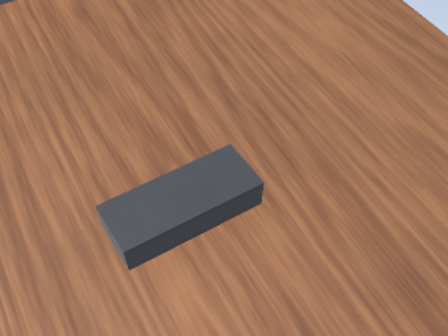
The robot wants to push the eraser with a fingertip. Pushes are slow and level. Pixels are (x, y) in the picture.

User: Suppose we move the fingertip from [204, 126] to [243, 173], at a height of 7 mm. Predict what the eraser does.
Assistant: It slides, and turns clockwise by about 30° (seen from above).
